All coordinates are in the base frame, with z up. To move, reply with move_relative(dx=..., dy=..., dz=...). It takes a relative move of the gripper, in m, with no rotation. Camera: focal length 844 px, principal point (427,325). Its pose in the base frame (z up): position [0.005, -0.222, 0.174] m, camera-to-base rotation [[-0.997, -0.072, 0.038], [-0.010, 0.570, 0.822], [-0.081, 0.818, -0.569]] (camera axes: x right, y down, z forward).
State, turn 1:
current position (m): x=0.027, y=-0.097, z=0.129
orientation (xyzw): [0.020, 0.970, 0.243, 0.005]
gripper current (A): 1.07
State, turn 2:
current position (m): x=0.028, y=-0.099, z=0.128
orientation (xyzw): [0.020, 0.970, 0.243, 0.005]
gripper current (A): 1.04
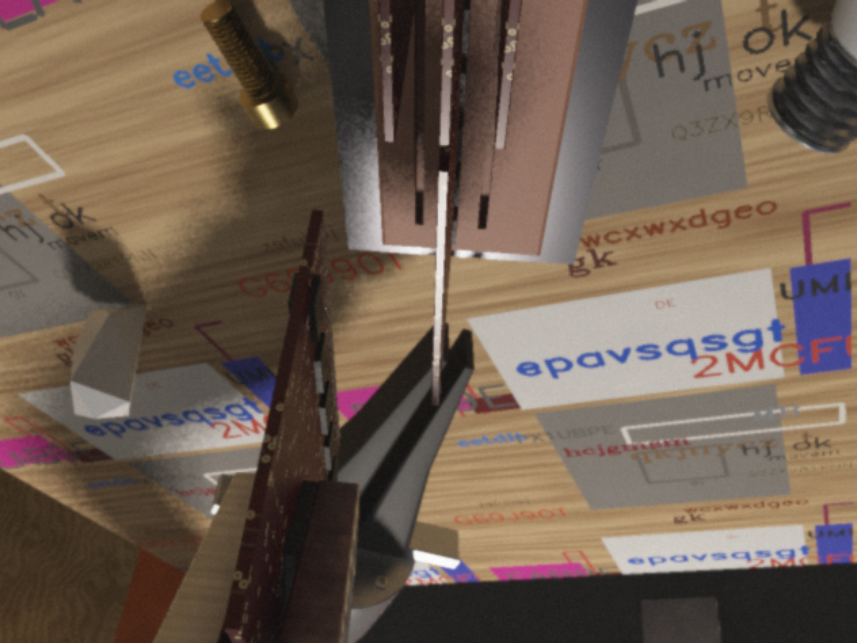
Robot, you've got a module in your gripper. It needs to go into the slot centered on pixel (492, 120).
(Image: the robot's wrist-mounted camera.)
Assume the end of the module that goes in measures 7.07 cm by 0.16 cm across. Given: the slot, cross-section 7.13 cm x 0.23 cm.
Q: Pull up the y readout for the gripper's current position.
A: -0.099 m
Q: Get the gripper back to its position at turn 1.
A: move_relative(dx=-0.001, dy=0.002, dz=0.001)
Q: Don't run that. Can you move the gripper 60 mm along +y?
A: move_relative(dx=0.000, dy=0.060, dz=0.000)
